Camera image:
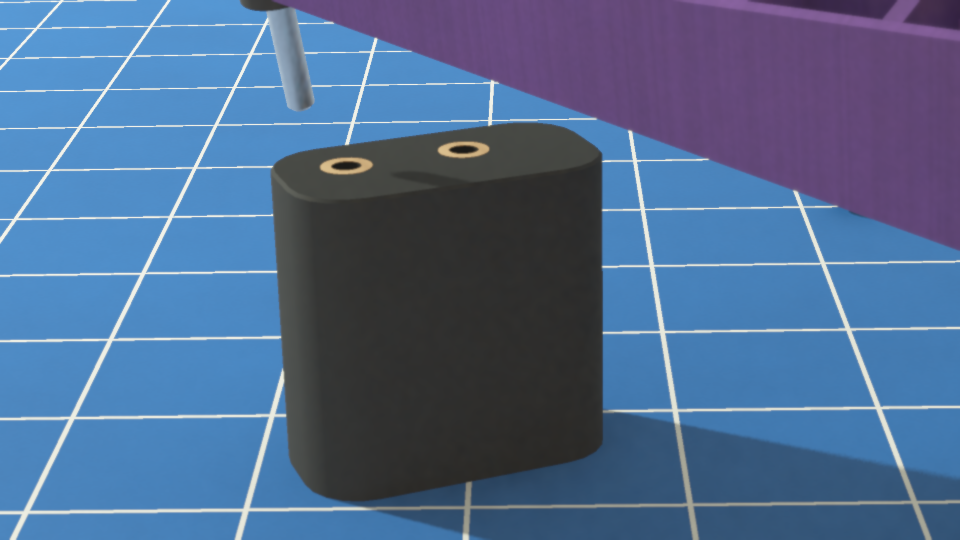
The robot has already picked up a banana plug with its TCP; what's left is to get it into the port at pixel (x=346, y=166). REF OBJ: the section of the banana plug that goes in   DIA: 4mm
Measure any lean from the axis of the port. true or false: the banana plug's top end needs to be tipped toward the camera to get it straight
false
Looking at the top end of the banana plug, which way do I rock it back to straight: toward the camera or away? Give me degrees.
Away from the camera, 12°
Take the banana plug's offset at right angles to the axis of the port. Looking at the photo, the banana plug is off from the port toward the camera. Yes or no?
No
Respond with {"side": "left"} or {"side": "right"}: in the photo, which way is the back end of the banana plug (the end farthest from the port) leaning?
{"side": "left"}
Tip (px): (301, 106)
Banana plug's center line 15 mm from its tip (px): (281, 13)
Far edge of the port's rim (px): (345, 161)
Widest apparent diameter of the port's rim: 31 px
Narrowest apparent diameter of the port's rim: 9 px
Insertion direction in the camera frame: [0.02, 0.93, 0.36]
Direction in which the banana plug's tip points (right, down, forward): [0.14, 0.83, 0.55]
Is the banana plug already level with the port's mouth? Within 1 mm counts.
No
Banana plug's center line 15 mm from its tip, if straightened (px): (295, 4)
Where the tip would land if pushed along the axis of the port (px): (304, 157)
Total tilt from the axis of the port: 14°
